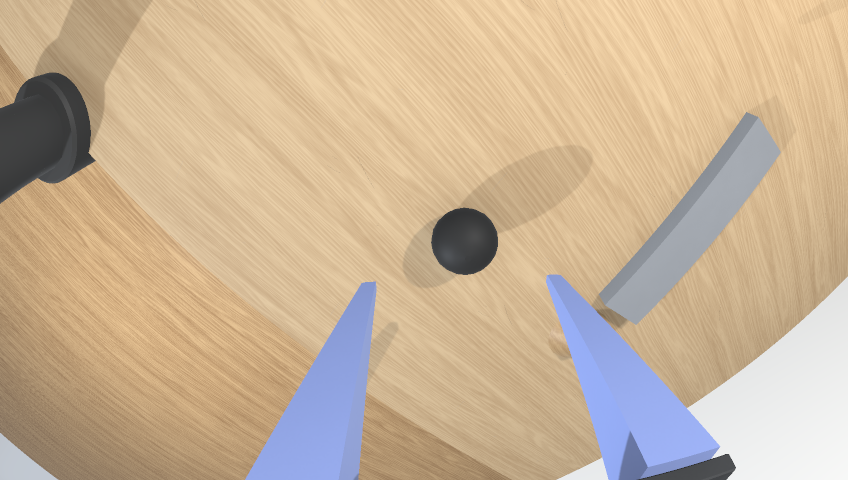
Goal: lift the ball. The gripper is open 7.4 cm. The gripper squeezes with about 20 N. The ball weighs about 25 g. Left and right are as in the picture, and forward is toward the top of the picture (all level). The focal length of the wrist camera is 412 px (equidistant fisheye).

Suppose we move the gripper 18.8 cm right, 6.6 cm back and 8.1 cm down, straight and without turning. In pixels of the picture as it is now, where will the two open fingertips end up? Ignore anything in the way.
(645, 288) and (716, 281)

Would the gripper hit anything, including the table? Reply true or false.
false

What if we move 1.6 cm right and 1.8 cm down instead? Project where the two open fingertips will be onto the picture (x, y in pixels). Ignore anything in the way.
(414, 262) and (568, 256)

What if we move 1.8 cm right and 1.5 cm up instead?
(419, 306) and (595, 297)

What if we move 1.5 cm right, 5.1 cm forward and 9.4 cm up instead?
(396, 358) and (748, 322)

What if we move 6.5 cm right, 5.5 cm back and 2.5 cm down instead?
(502, 338) and (621, 328)

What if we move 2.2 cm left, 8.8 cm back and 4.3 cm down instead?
(356, 358) and (472, 355)

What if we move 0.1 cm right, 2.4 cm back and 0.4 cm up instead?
(381, 333) and (542, 326)

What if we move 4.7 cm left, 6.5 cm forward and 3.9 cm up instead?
(196, 178) and (448, 161)

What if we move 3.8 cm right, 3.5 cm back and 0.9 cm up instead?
(462, 357) and (610, 344)
